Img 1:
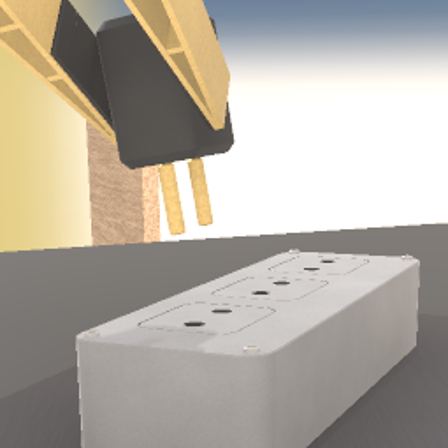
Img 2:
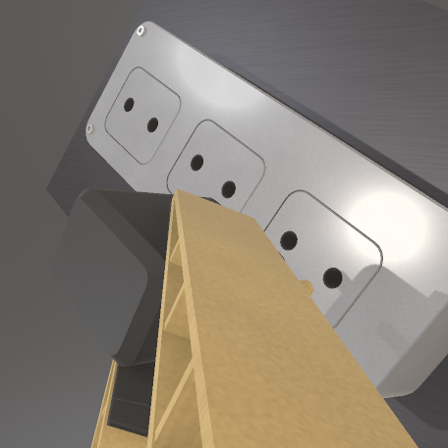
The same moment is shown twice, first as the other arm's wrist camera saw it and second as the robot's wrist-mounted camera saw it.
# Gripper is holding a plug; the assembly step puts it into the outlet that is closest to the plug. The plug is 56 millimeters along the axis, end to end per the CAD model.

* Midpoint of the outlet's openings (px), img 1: (208, 317)
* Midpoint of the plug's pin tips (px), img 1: (192, 229)
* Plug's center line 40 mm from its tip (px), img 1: (166, 80)
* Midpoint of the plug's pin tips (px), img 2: (280, 266)
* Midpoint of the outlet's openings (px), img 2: (309, 258)
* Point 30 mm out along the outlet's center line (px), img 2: (251, 244)
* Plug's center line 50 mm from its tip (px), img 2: (121, 273)
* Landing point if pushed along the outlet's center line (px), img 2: (330, 277)
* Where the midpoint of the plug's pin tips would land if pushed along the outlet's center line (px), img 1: (194, 323)
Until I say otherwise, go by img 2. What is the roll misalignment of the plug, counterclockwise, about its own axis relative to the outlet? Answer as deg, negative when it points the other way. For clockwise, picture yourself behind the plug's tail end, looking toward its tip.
2
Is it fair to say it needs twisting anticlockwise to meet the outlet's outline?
No
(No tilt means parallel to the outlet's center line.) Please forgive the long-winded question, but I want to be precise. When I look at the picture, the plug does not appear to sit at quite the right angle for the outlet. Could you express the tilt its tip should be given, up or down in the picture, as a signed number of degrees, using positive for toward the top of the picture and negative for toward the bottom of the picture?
-9°
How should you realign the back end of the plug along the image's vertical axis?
Tilt it up
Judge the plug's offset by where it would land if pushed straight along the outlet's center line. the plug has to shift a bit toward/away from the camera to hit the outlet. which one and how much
away, 7.8 mm
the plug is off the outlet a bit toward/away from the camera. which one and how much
toward, 7.8 mm
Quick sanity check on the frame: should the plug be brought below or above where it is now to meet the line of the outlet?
Above
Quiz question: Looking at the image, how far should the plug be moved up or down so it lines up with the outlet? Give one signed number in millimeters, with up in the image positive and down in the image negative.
+3.9 mm
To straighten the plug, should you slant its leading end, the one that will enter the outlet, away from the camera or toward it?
away
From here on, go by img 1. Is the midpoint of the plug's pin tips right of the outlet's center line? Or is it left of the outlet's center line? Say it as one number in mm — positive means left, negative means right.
4.0
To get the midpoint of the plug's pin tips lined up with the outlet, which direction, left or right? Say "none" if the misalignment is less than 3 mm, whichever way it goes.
Right
